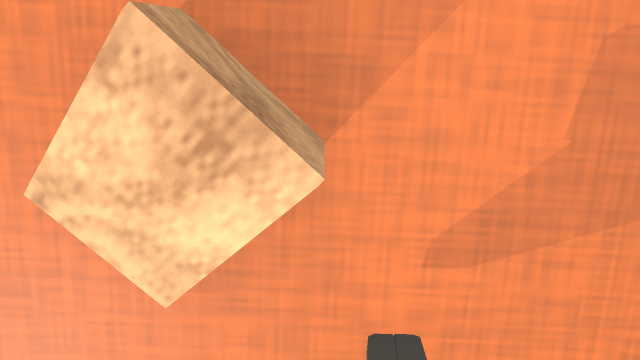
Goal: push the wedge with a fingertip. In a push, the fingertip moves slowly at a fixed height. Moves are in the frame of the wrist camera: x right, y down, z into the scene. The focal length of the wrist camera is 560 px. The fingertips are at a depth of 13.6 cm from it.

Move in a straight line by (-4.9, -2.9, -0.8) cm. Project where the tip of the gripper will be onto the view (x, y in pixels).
(181, 222)

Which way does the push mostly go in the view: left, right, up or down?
left

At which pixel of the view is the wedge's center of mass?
(184, 152)

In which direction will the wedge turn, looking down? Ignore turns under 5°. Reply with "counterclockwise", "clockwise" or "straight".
clockwise

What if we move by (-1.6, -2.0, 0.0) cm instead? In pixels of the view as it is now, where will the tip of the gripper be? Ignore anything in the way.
(327, 259)
